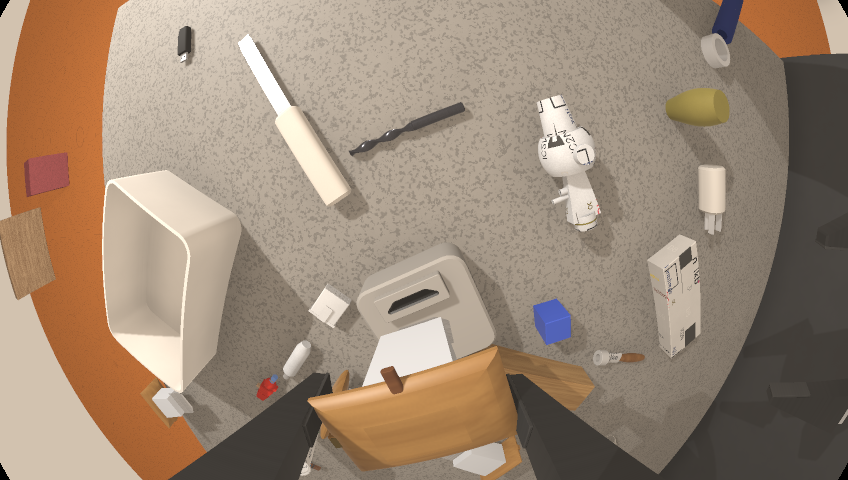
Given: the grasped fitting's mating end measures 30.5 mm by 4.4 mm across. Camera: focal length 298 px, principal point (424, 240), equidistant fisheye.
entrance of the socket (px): (411, 300)
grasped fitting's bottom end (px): (418, 326)
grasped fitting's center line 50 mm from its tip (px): (418, 388)
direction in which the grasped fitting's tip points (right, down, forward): [-0.02, -0.18, 0.98]
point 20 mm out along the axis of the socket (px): (410, 318)
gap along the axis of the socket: 28 mm
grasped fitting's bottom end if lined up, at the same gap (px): (409, 326)
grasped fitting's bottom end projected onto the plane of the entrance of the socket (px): (419, 300)
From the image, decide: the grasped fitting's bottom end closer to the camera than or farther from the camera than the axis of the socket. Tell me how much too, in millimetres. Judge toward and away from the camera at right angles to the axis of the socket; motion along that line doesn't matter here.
0 mm
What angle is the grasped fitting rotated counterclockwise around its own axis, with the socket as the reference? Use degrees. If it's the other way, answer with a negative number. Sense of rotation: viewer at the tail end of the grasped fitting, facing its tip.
-6
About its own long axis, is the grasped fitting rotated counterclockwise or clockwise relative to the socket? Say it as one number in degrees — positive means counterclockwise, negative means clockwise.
-6
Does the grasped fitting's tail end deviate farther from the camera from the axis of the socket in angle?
no
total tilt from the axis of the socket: 6 deg
